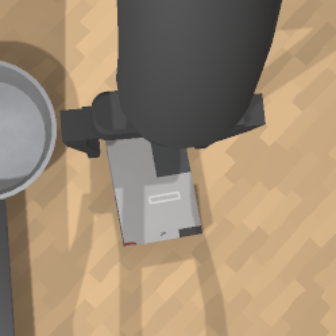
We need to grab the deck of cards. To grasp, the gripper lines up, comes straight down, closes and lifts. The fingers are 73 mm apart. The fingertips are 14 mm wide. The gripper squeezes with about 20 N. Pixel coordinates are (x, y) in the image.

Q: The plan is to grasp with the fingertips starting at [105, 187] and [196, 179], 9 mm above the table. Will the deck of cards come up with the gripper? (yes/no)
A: yes
